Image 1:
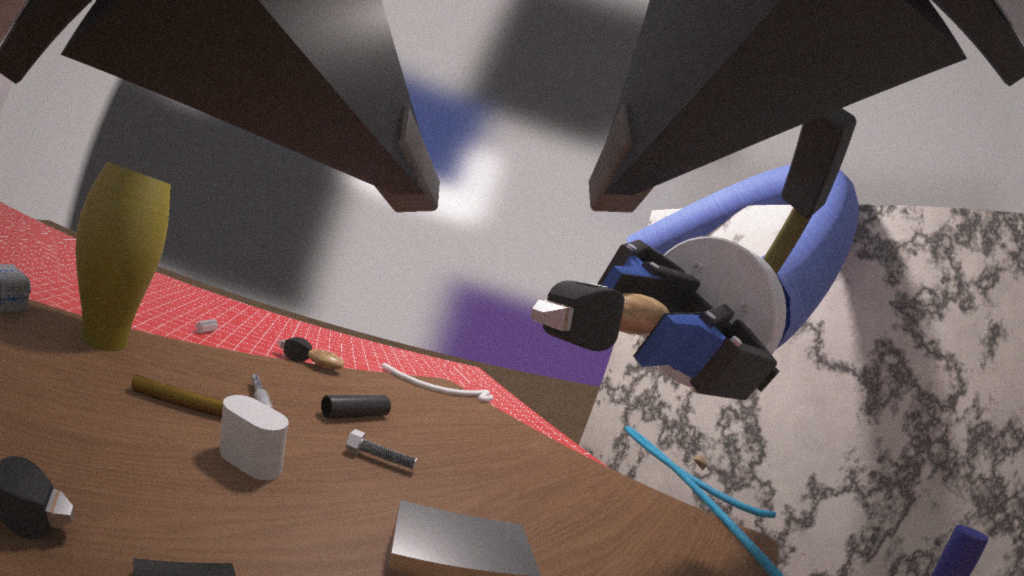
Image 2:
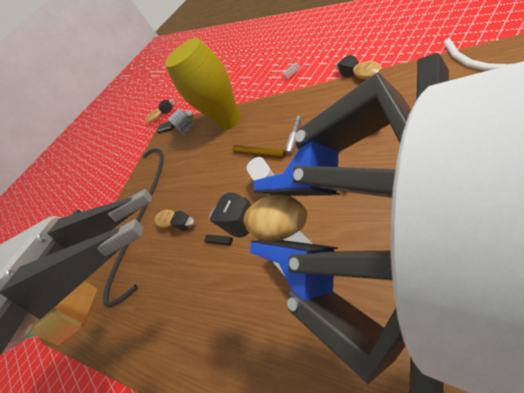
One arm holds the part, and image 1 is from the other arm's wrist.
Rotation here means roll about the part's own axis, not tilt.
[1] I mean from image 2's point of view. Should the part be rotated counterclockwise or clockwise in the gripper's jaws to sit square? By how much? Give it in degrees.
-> Counterclockwise, 27 deg

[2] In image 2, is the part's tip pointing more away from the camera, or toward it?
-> Away

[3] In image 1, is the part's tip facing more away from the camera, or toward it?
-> Toward

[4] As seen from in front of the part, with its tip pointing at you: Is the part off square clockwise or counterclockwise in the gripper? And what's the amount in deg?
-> Counterclockwise, 27 deg

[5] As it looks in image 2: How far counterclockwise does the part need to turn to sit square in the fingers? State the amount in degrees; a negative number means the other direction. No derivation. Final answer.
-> 27

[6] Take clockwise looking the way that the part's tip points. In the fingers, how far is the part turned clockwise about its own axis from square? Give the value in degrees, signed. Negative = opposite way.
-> 27
